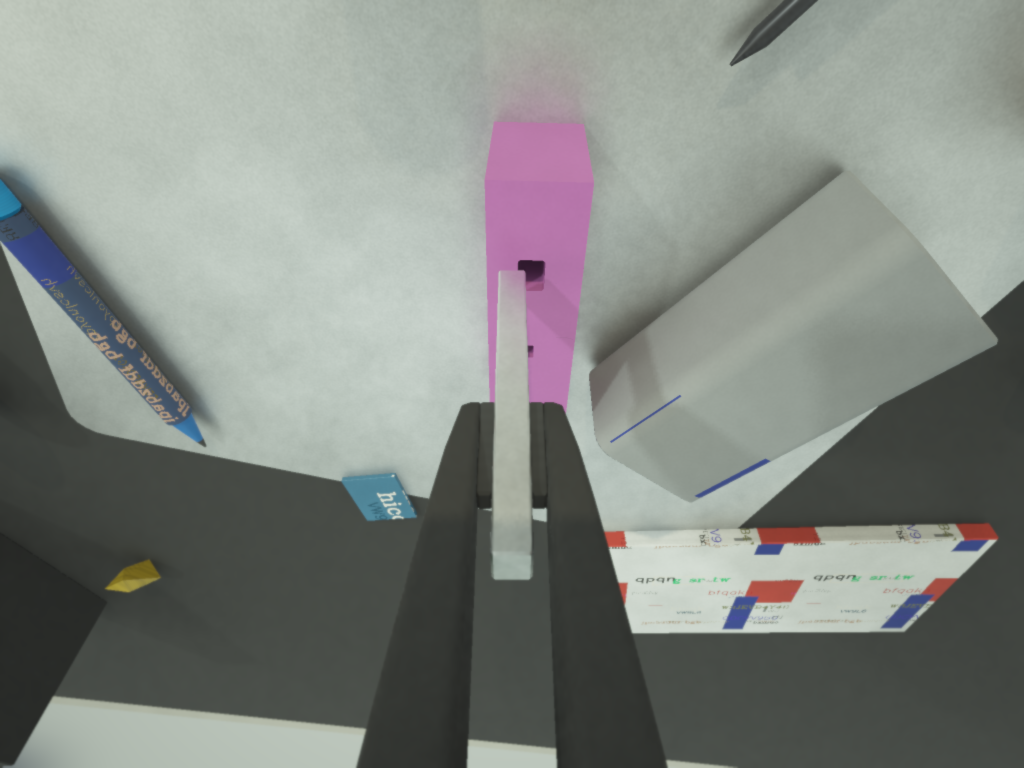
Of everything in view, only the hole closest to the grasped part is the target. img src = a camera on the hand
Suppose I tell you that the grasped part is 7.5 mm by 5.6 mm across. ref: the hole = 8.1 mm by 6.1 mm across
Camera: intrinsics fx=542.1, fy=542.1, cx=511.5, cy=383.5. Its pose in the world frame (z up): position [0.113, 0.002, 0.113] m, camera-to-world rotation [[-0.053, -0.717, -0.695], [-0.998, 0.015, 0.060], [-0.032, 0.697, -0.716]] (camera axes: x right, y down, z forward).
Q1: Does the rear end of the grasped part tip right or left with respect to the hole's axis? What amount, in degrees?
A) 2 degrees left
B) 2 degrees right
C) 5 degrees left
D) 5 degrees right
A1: B

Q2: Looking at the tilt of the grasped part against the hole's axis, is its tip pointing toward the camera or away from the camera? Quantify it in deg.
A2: 1 degree toward

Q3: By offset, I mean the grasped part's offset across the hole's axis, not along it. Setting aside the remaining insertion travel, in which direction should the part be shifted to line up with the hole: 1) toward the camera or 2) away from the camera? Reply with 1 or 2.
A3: 2

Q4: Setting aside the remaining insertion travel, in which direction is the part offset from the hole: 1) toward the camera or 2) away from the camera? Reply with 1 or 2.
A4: 1

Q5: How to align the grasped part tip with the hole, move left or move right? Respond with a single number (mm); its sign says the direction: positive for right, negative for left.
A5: 4

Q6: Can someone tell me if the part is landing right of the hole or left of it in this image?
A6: It's landing left of it.

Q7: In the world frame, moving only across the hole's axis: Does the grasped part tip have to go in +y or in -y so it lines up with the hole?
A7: -y

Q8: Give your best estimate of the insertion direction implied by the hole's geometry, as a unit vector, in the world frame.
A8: [0.00, 0.00, -1.00]

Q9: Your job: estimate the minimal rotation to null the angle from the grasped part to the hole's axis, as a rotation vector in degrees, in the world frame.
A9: [-2, 1, 0]

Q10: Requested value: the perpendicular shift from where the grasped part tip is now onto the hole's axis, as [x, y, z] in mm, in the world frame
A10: [-1.8, -4.0, 0.0]

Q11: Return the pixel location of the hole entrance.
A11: (531,275)

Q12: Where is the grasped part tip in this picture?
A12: (512,284)

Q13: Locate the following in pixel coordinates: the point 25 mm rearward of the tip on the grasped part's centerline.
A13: (512,363)

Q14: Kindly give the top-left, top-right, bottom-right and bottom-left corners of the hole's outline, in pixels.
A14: (517,259), (545,260), (543,291), (517,290)

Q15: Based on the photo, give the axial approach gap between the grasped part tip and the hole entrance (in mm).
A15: 6

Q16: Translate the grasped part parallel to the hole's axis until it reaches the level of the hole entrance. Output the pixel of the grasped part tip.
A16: (512,269)

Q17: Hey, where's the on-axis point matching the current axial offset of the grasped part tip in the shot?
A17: (530,290)

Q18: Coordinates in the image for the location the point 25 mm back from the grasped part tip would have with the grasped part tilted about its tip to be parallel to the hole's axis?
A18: (507,361)
